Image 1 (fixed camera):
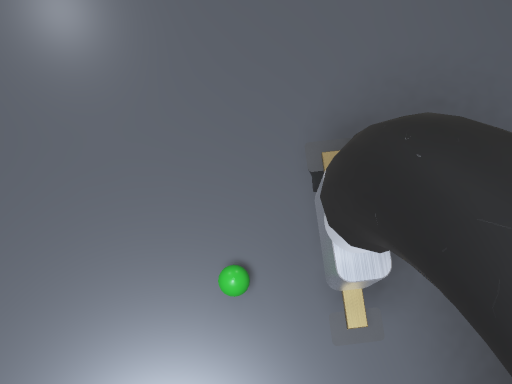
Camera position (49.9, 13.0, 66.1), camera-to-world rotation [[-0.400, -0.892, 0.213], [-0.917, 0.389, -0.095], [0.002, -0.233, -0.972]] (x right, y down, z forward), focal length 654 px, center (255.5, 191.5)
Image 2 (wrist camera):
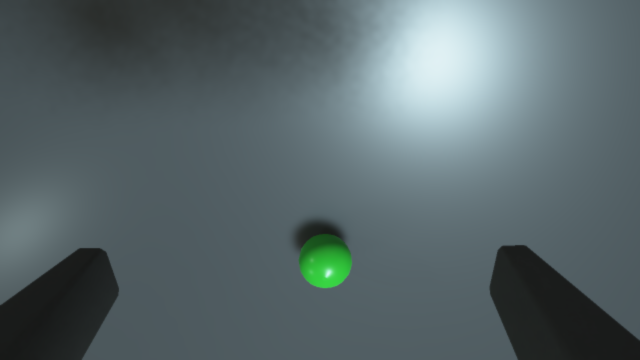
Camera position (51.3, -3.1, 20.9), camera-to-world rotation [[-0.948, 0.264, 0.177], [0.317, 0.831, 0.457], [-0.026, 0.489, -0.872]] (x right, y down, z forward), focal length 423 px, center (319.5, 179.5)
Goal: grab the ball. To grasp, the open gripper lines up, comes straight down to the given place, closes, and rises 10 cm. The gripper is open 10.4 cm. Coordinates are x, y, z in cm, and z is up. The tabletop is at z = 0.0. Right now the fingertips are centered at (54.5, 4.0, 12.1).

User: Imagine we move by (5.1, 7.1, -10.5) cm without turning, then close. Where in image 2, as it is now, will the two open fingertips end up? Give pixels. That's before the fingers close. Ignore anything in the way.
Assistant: (184, 257) and (360, 256)

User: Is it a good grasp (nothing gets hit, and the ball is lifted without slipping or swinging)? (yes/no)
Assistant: yes
